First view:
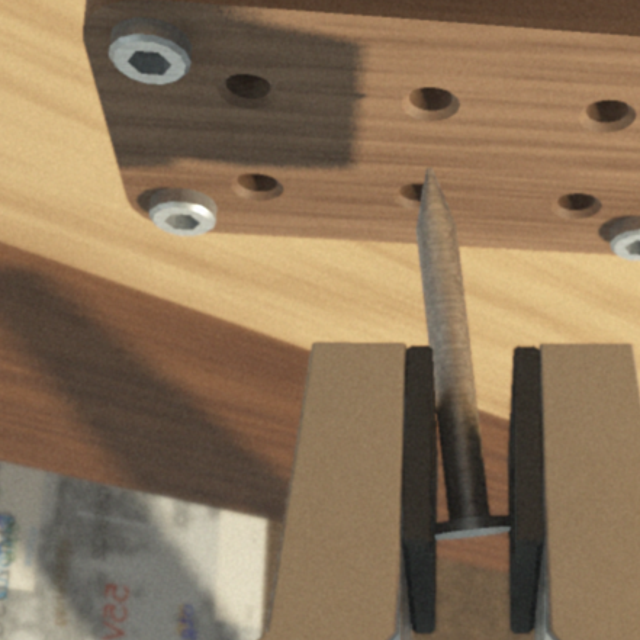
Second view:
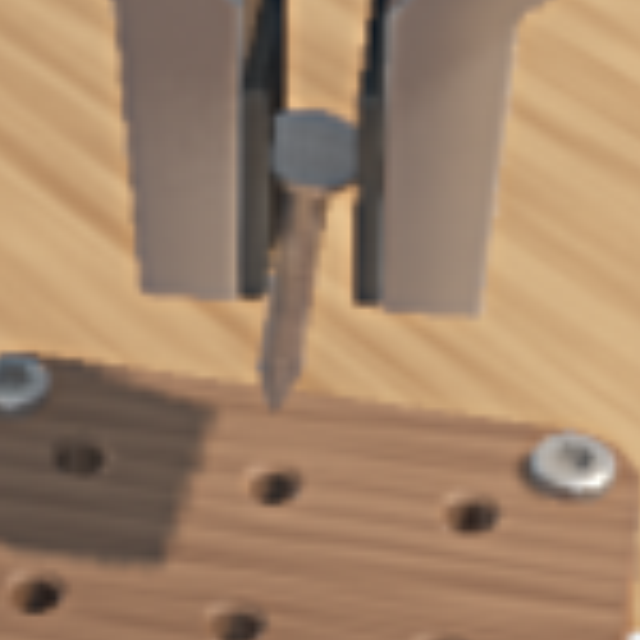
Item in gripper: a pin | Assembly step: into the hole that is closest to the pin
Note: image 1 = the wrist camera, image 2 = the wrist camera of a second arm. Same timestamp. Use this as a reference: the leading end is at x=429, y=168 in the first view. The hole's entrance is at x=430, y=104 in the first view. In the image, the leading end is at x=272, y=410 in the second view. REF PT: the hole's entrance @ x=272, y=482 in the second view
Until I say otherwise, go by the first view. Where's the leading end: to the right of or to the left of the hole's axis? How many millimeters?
0 mm

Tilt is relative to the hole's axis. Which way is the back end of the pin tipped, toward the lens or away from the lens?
Away from the lens

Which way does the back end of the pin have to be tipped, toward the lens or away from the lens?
Toward the lens

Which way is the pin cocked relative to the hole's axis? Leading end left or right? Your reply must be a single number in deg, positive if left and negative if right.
7

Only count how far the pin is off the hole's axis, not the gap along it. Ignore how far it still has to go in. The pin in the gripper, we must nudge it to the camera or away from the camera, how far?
Away from the camera, 1 mm.

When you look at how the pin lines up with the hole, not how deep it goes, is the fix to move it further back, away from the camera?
Yes
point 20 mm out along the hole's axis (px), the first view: x=428, y=310
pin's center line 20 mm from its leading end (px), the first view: x=455, y=396
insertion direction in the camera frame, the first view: [-0.01, -0.95, 0.30]
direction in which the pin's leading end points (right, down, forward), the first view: [-0.12, -0.99, 0.10]
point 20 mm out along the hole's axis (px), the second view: x=272, y=285
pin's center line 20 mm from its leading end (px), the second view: x=298, y=249
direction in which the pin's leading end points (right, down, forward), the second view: [-0.05, 0.77, 0.63]
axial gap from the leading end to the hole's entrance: 7 mm
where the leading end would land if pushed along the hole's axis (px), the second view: x=272, y=477
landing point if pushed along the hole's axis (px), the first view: x=430, y=99
